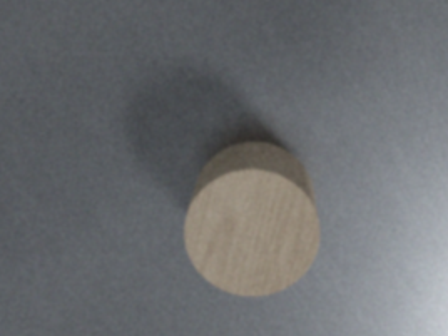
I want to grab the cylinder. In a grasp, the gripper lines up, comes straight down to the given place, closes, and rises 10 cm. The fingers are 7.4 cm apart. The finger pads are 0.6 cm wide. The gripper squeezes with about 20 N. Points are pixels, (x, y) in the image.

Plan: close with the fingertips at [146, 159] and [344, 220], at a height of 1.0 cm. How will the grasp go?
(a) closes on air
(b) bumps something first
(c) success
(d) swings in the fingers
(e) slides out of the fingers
c
